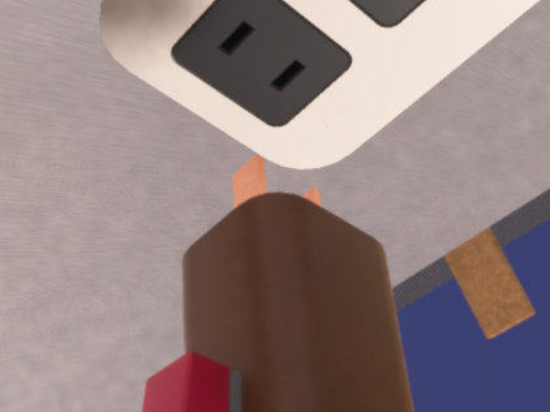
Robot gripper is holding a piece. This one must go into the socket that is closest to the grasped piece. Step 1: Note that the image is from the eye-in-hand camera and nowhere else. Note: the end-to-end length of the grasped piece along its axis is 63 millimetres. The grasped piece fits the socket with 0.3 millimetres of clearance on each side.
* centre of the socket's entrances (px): (262, 57)
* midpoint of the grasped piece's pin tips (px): (276, 181)
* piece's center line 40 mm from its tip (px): (297, 384)
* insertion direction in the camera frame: [-0.06, -0.85, 0.53]
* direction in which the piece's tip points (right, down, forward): [-0.09, -0.86, 0.50]
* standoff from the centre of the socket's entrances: 31 mm
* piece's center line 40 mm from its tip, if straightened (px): (289, 380)
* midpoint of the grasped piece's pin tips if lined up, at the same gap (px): (270, 178)
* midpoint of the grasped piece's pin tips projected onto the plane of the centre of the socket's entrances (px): (267, 61)
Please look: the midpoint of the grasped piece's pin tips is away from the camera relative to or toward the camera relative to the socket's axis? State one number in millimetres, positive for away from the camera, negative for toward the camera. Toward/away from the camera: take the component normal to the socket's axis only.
1
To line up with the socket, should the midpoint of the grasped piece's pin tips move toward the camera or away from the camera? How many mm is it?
toward, 1 mm
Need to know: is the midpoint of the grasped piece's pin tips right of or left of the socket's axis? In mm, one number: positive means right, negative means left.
1
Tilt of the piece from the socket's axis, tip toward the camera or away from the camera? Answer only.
toward
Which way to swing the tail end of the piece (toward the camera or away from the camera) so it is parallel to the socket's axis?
toward
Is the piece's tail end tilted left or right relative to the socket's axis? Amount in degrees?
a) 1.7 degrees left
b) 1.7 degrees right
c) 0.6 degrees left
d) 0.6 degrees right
b
